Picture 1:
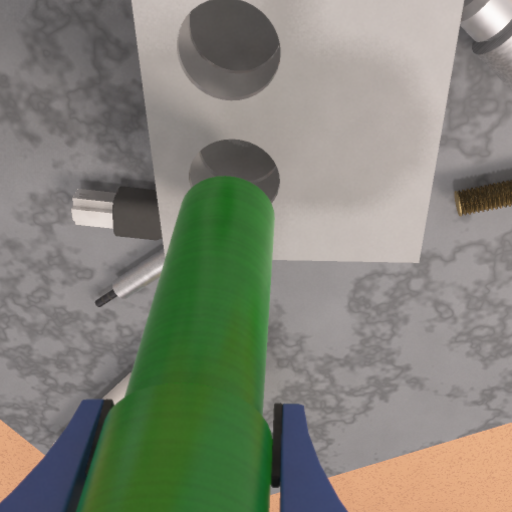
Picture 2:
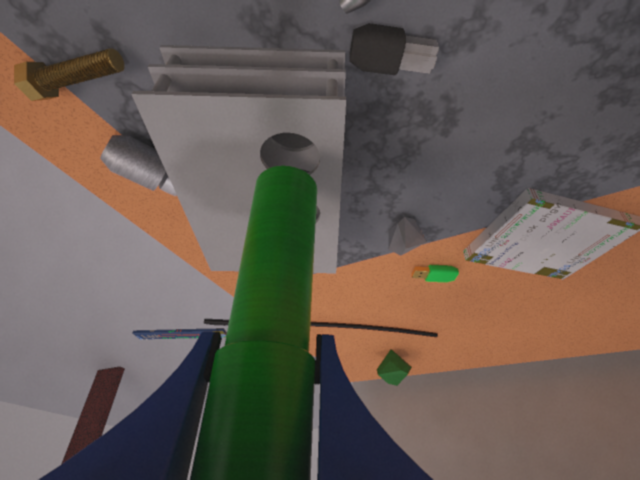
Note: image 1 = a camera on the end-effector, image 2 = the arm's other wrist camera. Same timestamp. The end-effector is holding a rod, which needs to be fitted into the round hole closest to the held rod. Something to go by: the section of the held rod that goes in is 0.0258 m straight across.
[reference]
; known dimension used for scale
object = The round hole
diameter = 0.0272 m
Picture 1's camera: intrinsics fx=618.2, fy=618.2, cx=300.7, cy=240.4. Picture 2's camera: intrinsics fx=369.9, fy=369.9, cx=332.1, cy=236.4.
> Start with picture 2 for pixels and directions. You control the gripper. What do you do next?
It's lined up and straight, so guide it straight in.
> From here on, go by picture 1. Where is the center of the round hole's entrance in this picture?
x=234, y=180
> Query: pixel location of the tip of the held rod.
x=227, y=217
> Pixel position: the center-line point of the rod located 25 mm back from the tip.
x=217, y=274
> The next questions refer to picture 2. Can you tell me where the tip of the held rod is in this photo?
x=286, y=188
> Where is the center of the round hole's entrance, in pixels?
x=290, y=157
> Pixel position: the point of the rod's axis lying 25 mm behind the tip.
x=280, y=236
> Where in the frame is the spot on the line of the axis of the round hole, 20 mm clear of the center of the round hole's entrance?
x=286, y=189
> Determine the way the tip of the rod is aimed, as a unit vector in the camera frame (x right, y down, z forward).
[0.01, -0.80, 0.60]
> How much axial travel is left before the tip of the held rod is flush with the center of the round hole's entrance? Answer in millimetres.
20 mm
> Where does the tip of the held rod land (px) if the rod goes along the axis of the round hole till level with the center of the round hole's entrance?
x=290, y=157
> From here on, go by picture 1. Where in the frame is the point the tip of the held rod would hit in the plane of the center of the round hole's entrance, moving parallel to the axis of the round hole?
x=234, y=180
